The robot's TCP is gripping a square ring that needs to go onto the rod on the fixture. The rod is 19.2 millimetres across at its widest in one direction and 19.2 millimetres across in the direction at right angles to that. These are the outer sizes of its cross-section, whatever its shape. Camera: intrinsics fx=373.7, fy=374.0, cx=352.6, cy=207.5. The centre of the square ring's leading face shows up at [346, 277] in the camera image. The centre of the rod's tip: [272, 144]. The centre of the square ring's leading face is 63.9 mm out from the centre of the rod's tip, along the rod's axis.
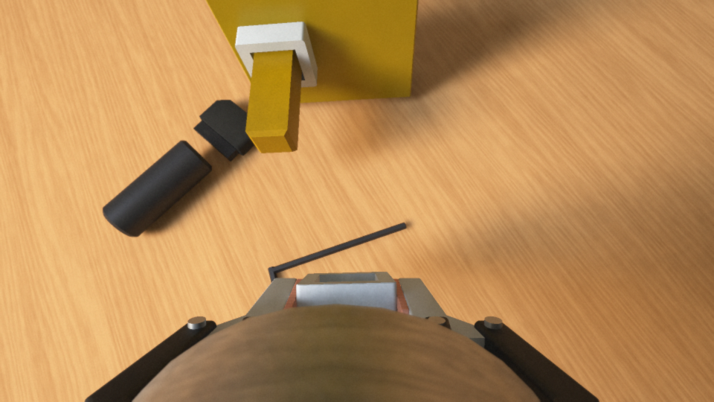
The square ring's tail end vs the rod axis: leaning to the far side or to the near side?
Far side
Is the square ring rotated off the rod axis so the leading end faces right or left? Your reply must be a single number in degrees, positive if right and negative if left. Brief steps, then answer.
Leading end at [346, 277]
10 mm back along its center line: [347, 304]
If it were straight, that would be at [346, 305]
The difference has a component of 1.7 px right
At about 2.7 px/mm, that's 1.7 / 2.7 = 0.6 mm
Its tail end leans asin(0.6 / 10) = 3° that way, so its leading end points left
So: -3
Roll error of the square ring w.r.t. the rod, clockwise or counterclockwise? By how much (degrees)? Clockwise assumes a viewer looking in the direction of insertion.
Clockwise, 5°
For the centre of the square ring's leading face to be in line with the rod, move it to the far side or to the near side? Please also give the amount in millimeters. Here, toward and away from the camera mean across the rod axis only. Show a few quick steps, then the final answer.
Leading end at [346, 277], rod at [272, 144]
Gap along the axis ≈ 63.9 mm
Pushed straight on, it lands at [347, 128]
Its miss has a component of 21.7 px to the near side
Scale that way ≈ 1.14 px/mm
Offset = 21.7 / 1.14 = 19.0 mm
So: Far side, 19.0 mm
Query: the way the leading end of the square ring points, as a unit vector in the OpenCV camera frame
[-0.03, -1.00, 0.06]
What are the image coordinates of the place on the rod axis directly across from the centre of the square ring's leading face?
[261, 283]
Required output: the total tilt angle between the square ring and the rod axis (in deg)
16°
